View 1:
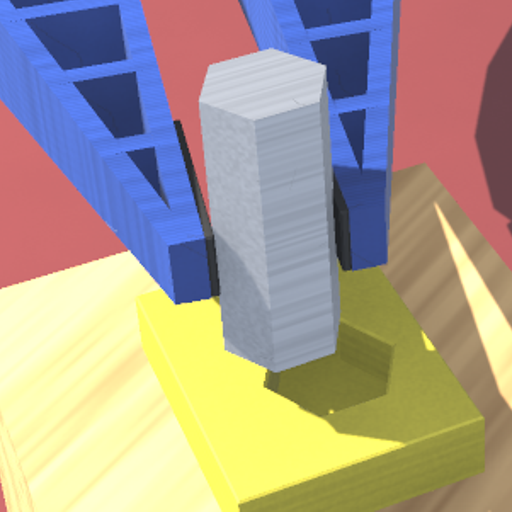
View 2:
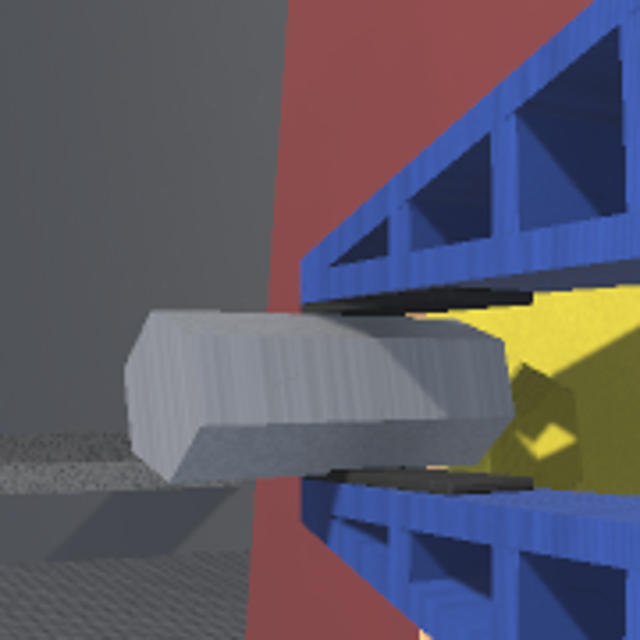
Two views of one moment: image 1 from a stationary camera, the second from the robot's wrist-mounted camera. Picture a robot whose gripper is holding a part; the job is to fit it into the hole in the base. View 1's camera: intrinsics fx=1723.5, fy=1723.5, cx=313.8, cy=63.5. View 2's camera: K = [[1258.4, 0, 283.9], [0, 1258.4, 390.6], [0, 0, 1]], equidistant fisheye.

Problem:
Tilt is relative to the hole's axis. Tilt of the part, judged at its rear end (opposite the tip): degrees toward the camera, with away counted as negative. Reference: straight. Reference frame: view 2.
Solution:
3°

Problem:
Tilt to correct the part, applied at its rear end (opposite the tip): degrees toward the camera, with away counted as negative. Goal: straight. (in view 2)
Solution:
-3°

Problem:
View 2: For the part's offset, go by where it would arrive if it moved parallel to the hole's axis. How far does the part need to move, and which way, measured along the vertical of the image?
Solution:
6.6 mm toward the bottom

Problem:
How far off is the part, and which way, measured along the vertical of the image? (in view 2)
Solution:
6.6 mm toward the top

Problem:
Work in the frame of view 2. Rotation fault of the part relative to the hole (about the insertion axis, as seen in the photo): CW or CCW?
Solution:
CCW

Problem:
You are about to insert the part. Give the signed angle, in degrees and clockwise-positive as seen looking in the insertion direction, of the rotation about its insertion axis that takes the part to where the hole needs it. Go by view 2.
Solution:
+2°

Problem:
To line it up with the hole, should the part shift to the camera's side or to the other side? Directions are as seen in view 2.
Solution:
the camera's side

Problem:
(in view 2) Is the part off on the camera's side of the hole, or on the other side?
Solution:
the other side

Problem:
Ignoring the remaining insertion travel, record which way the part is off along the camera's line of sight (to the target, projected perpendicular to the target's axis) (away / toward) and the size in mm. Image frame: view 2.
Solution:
Away, 0.8 mm
